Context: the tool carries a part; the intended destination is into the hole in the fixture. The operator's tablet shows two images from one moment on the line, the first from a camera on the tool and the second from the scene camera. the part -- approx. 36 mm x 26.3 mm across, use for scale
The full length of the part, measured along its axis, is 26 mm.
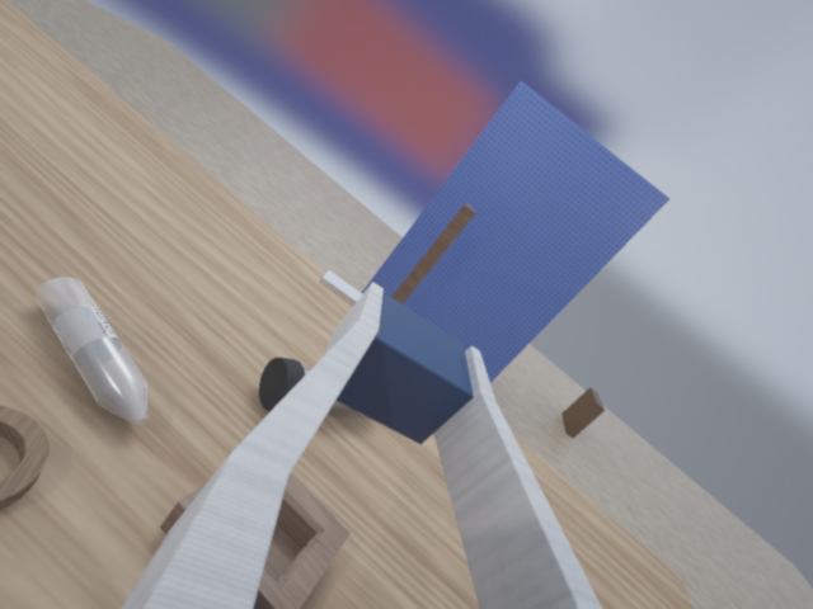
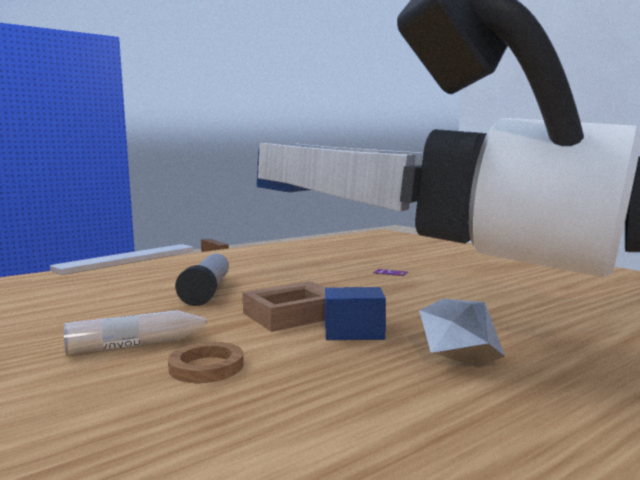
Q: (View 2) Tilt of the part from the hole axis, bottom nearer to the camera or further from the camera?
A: further
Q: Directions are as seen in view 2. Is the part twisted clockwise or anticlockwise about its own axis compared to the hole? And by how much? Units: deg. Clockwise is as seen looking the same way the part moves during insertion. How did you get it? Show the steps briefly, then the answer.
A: Across its bottom, its midline runs from (273, 185) to (304, 190)
Matched to the hole, that would run from (280, 185) to (297, 191)
So it's rolled about 28° anticlockwise
Final answer: anticlockwise, 28°
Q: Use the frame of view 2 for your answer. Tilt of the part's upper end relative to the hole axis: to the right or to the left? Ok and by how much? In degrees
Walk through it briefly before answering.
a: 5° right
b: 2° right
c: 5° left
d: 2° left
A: Bottom at (288, 188)
10 mm back along its center line: (289, 173)
If it were straight, that would be at (288, 173)
The difference has a component of 1.3 px to the right
At about 1.51 px/mm, that's 1.3 / 1.51 = 0.9 mm
Its upper end leans asin(0.9 / 10) = 5° that way, so its bottom points to the left
Final answer: a
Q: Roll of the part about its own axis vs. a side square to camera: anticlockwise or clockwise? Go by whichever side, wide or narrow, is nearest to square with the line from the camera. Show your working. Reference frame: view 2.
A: Across its bottom, its midline runs from (273, 185) to (304, 190)
Square to the camera, that would run from (269, 186) to (307, 189)
So it's rolled about 34° clockwise
Final answer: clockwise
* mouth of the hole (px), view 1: (268, 518)
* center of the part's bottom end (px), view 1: (376, 391)
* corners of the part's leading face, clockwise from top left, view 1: (336, 343), (417, 389), (418, 443), (324, 394)
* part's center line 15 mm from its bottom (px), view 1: (403, 363)
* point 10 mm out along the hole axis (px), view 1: (281, 503)
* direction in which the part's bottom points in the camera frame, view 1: [-0.60, 0.68, 0.42]
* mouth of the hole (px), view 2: (291, 294)
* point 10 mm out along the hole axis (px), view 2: (290, 280)
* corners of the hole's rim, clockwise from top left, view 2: (258, 293), (304, 286), (324, 294), (275, 303)
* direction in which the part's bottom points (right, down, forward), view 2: [-0.08, 0.97, 0.22]
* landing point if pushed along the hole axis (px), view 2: (290, 294)
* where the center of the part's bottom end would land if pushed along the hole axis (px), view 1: (268, 517)
